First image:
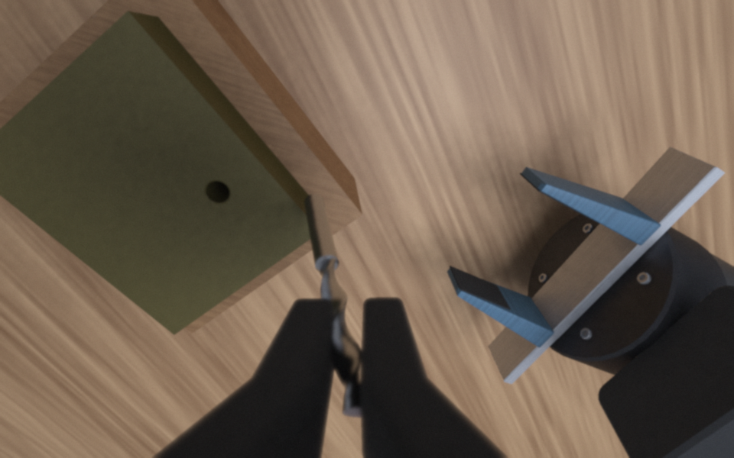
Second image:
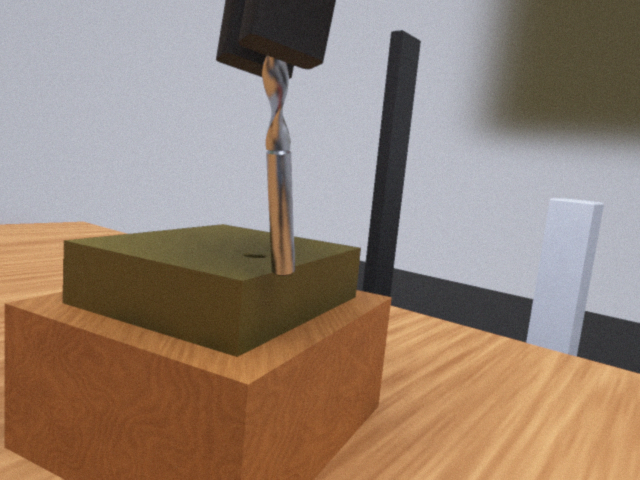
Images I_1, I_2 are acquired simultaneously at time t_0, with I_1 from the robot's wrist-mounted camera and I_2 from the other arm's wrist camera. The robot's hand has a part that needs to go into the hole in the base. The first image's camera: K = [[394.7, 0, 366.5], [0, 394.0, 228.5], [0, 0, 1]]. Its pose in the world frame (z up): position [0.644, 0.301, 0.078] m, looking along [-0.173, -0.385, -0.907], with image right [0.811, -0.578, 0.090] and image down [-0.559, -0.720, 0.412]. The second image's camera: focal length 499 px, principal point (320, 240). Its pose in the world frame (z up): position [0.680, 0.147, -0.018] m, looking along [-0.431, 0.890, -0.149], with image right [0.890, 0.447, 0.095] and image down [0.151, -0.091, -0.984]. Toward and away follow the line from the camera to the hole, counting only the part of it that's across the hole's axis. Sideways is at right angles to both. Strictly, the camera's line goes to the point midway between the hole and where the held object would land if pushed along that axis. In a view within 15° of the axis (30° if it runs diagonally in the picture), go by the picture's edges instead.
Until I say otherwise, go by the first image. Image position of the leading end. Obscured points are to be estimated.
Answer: (313, 201)

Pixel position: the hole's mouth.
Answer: (217, 192)

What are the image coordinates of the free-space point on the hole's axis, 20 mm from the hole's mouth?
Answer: (199, 215)

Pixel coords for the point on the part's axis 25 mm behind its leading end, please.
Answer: (323, 245)

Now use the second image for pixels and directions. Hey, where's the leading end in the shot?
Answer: (283, 272)

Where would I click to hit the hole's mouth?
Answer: (254, 255)

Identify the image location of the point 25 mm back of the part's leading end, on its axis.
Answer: (279, 185)

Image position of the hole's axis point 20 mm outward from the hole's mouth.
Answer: (259, 196)

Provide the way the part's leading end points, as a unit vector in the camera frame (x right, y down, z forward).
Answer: [0.01, 0.94, 0.34]

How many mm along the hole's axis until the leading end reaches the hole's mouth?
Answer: 1.7 mm

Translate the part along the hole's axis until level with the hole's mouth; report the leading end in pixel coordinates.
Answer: (282, 278)

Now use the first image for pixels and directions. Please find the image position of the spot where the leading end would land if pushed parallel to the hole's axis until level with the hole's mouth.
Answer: (314, 199)

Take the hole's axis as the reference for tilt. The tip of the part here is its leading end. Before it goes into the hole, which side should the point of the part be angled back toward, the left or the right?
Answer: It should be angled back toward the right.

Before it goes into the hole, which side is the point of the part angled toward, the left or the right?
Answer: It's angled toward the left.

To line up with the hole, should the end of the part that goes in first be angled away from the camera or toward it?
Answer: away

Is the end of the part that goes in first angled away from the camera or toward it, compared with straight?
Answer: toward

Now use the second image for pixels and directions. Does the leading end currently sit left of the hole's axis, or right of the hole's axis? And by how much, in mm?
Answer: right, 9.1 mm

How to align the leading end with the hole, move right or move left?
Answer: left

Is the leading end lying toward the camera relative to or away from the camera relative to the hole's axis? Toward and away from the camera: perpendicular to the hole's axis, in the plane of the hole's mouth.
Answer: toward

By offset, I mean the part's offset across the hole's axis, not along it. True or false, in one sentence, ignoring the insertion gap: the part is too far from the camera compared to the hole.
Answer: False, it is not too far from the camera.
